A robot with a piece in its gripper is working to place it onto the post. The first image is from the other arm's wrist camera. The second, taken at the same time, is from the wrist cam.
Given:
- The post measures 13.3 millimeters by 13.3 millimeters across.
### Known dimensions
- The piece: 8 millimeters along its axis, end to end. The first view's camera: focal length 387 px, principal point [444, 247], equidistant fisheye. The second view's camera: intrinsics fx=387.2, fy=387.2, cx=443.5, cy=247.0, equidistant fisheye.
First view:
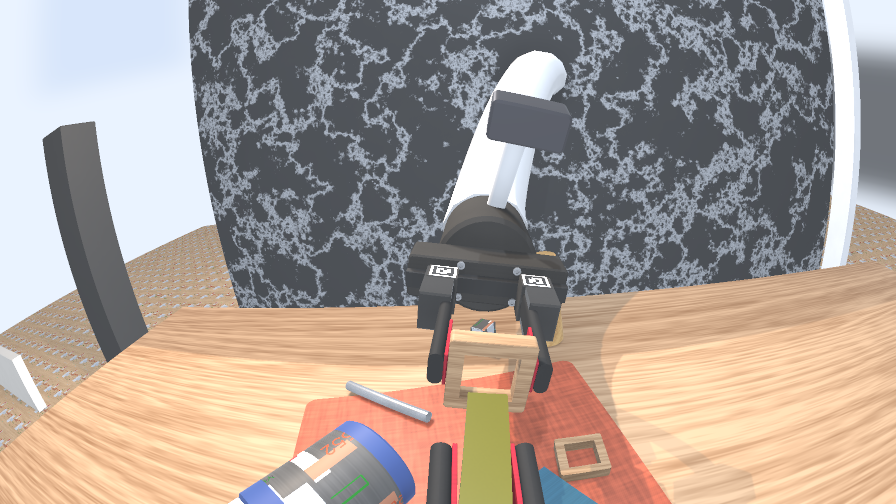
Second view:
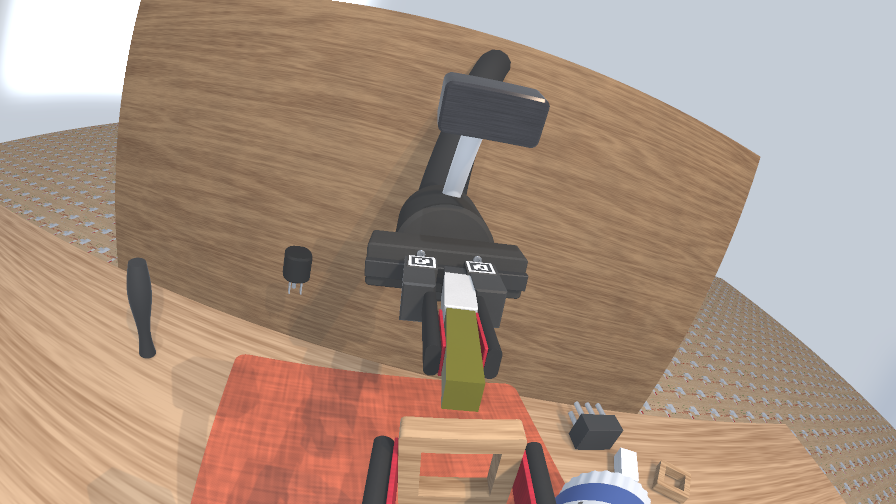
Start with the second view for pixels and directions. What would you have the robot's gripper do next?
Twist the piece 3° clockwise, as seen from its back end. Move the piece 5 mm closer to the camera. Then guide it straight on.

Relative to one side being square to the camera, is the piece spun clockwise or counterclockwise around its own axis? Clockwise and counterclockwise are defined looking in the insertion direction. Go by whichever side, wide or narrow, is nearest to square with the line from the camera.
Clockwise
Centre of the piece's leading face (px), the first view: [489, 379]
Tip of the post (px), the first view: [486, 407]
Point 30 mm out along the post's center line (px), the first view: [486, 358]
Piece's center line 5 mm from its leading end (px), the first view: [489, 372]
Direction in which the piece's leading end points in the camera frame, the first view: [-0.07, 0.32, -0.94]
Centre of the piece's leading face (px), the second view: [456, 456]
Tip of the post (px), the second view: [462, 396]
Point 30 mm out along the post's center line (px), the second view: [466, 462]
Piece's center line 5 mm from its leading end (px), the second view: [457, 468]
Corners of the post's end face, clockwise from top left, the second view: [446, 380], [485, 383], [478, 411], [441, 408]
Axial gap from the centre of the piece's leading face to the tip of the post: 23 mm
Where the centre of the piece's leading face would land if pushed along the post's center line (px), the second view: [455, 408]
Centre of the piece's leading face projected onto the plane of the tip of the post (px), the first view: [489, 419]
